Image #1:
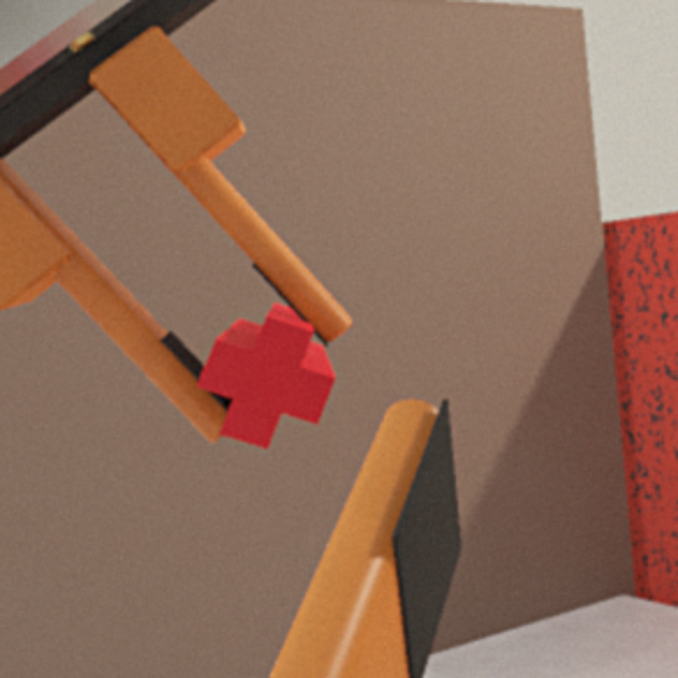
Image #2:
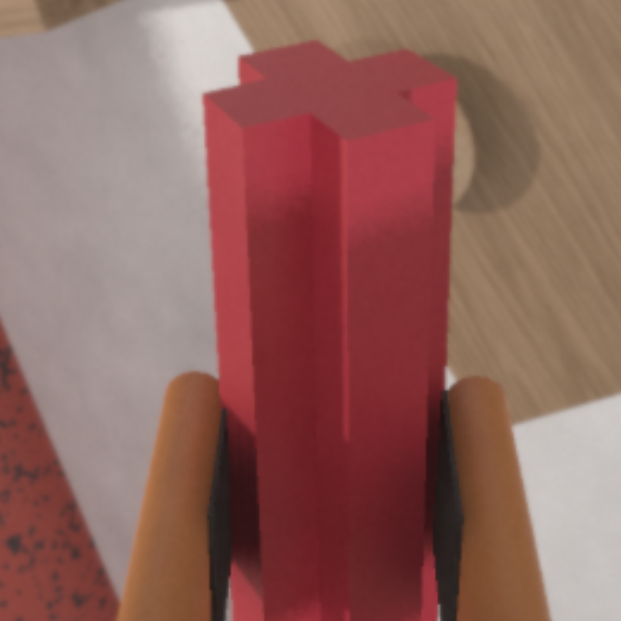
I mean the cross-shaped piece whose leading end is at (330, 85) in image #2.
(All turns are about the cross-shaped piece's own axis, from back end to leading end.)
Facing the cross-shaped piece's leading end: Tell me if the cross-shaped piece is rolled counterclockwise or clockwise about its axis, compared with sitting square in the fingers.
counterclockwise

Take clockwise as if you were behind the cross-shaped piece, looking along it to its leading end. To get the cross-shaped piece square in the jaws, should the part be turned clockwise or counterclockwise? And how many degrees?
counterclockwise, 29°
